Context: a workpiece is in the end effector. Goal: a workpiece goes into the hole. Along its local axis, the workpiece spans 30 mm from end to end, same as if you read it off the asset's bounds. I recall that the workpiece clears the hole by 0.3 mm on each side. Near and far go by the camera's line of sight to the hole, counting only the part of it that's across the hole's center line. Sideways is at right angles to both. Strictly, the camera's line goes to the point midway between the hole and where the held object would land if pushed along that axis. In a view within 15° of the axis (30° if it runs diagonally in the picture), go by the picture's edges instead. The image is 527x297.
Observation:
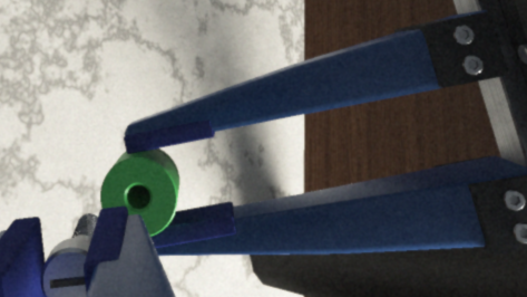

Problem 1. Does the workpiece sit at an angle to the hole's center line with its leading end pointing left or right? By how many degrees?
left, 5 degrees
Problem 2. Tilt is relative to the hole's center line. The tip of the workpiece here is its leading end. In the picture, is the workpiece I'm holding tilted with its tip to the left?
Yes
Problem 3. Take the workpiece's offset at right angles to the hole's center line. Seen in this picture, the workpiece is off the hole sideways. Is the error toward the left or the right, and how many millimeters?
Toward the left, 7 mm
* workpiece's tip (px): [89, 226]
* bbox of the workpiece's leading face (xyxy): [77, 213, 102, 239]
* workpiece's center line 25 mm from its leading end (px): [75, 270]
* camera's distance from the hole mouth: 16.8 cm
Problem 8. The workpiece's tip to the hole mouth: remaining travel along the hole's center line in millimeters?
Unclear from nearly end-on: probably 14 to 32 mm. A side view would help.
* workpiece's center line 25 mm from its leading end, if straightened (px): [64, 265]
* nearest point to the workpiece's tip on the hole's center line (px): [125, 229]
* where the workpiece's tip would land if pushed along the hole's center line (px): [109, 195]
